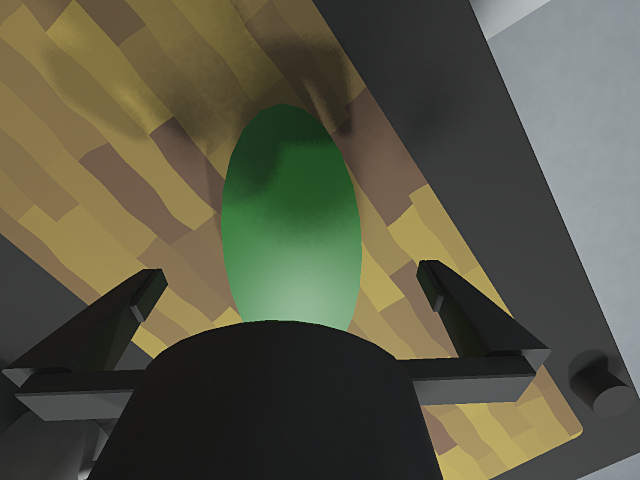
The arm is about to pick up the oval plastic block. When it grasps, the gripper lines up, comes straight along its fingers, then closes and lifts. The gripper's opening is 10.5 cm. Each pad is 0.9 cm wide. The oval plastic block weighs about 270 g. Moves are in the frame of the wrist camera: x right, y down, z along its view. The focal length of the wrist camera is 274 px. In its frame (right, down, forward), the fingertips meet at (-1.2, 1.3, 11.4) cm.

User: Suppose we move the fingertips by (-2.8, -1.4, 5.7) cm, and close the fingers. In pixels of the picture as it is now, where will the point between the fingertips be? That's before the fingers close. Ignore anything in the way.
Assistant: (256, 239)

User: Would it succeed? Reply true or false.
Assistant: false
